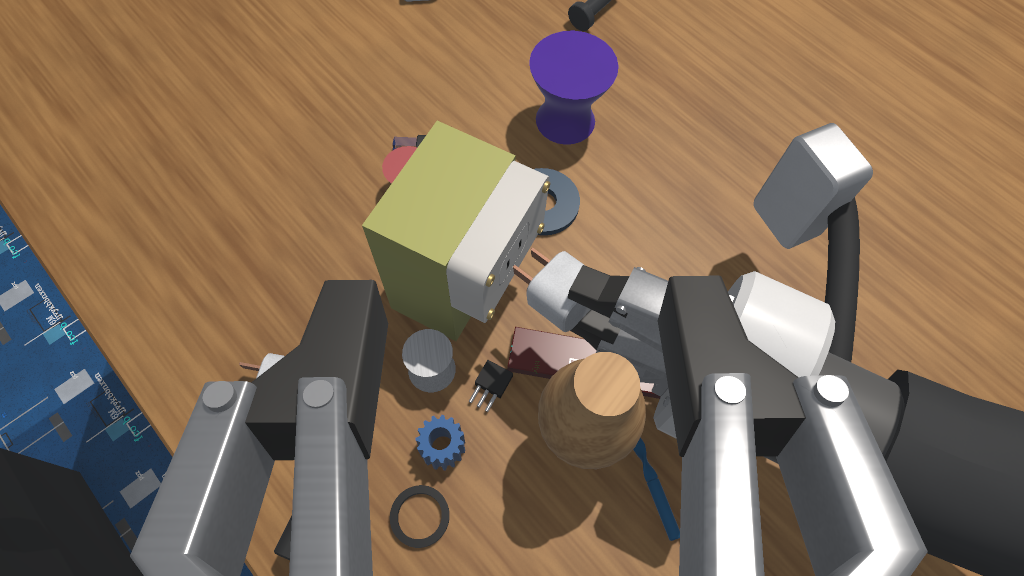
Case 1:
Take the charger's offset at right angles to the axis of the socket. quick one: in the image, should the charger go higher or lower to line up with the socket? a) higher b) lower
a

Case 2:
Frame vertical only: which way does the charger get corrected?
Toward the top

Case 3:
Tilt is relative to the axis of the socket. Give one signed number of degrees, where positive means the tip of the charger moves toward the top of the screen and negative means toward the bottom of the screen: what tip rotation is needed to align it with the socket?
-10

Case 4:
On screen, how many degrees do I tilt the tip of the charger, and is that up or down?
10°, down

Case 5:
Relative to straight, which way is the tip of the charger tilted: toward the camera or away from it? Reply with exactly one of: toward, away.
away

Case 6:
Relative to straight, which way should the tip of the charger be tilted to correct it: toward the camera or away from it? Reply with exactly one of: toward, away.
toward
